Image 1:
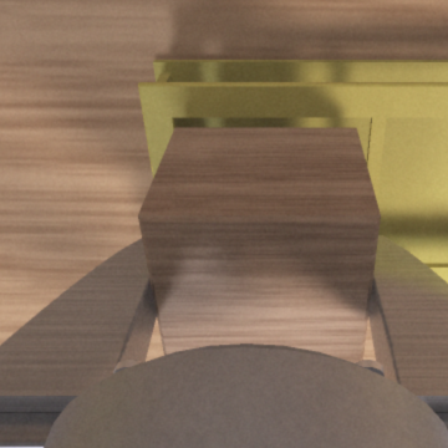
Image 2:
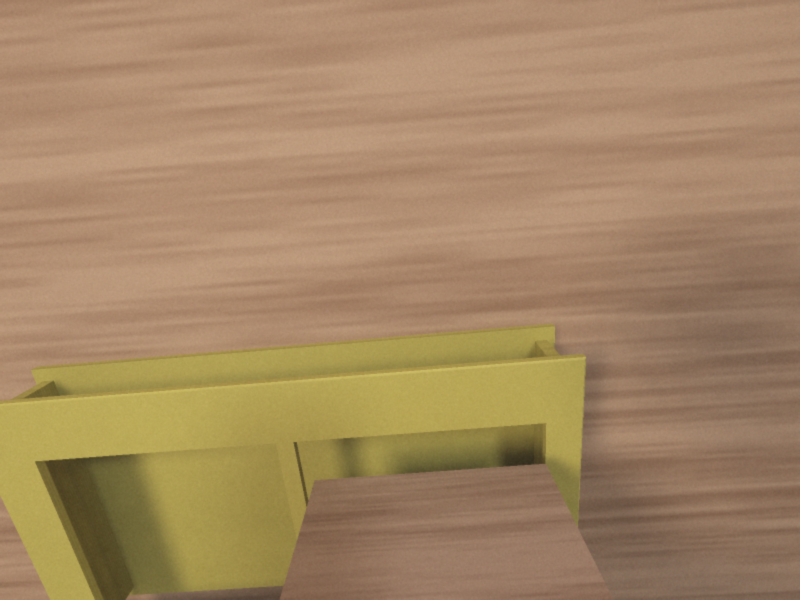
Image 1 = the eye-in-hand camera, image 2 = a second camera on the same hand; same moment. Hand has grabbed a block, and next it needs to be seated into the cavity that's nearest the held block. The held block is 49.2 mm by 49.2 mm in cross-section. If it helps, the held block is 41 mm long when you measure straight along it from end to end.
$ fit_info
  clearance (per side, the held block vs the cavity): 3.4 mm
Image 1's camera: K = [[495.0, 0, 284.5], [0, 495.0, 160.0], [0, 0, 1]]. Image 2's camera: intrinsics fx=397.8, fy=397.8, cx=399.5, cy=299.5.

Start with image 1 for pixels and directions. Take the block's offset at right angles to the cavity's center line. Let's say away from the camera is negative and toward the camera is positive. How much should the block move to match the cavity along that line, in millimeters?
-2.7 mm
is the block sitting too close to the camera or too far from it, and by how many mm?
too close to the camera, 2.7 mm
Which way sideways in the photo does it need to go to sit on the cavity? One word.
right
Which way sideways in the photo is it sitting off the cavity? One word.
left
